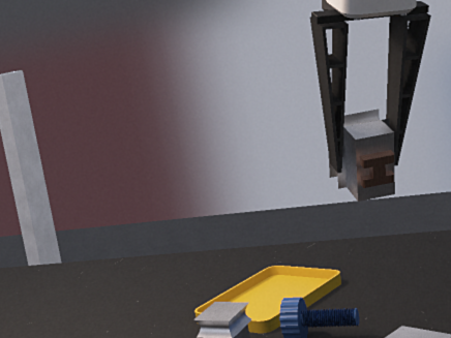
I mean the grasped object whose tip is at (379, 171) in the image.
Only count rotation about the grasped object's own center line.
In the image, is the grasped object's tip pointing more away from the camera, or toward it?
Toward
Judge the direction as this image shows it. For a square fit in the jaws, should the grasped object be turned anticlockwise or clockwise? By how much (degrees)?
Clockwise, 4°
